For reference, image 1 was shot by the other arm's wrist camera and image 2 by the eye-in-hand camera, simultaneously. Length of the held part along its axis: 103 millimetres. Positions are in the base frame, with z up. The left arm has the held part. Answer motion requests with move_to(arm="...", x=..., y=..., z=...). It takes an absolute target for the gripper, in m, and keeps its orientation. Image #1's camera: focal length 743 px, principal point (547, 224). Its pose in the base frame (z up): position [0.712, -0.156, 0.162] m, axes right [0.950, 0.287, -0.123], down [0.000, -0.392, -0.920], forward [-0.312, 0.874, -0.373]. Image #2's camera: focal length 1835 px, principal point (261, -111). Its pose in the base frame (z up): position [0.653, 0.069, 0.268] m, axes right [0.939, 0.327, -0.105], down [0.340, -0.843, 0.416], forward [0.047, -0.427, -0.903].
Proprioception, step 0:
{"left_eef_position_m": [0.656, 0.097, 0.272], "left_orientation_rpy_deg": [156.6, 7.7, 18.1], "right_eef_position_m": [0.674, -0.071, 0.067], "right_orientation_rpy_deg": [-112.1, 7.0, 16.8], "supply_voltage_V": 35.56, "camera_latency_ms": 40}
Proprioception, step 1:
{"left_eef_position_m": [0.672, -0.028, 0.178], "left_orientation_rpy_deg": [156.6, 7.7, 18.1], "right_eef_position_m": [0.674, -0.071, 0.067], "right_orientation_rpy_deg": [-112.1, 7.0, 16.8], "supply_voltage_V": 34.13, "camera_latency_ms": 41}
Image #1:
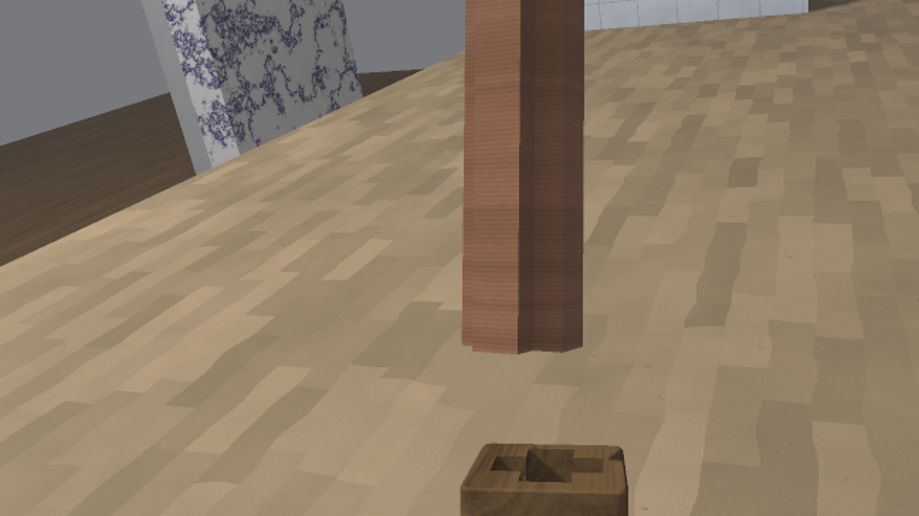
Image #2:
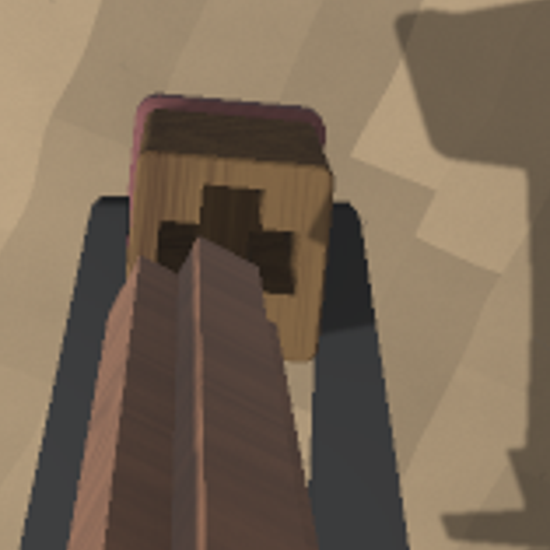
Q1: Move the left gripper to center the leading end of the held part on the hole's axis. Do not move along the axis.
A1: move_to(arm="left", x=0.675, y=-0.024, z=0.176)

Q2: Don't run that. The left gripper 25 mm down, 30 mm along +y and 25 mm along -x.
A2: move_to(arm="left", x=0.647, y=0.002, z=0.153)

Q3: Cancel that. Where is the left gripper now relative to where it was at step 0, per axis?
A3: [0.016, -0.125, -0.094]

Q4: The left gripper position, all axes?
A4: [0.672, -0.028, 0.178]
